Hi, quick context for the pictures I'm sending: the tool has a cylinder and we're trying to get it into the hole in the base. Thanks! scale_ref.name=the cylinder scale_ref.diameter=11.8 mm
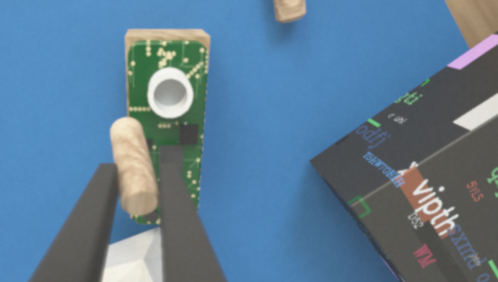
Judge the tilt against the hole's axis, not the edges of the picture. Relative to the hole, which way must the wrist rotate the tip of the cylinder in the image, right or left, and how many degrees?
Right, 9 degrees
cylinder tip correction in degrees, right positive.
9
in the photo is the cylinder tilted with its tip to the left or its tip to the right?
left
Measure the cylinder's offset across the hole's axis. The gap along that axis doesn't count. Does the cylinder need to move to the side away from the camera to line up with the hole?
No
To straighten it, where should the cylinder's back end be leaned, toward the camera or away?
It should be leaned toward the camera.
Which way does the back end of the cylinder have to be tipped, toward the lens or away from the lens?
Toward the lens
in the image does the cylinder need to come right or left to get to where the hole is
right
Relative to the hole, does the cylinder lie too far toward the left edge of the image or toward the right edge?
It lies too far toward the left edge.
